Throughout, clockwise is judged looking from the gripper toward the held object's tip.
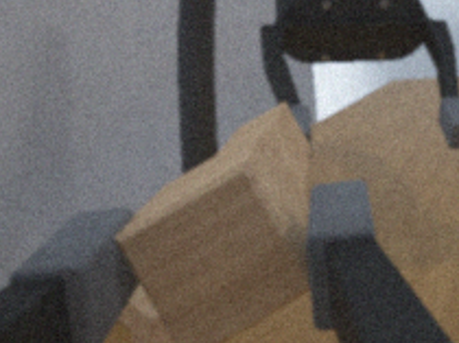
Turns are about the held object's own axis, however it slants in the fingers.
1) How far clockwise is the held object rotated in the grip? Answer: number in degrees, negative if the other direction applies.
-24
